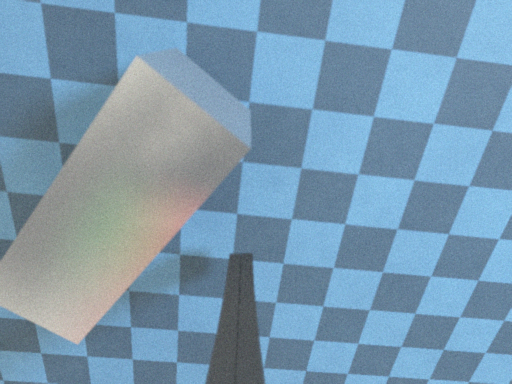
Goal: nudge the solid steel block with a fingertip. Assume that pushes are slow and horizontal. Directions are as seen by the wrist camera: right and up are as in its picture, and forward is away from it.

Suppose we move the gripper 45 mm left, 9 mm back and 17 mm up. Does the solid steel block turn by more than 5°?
Yes

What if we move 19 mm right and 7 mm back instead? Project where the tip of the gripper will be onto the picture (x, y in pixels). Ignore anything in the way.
(300, 269)
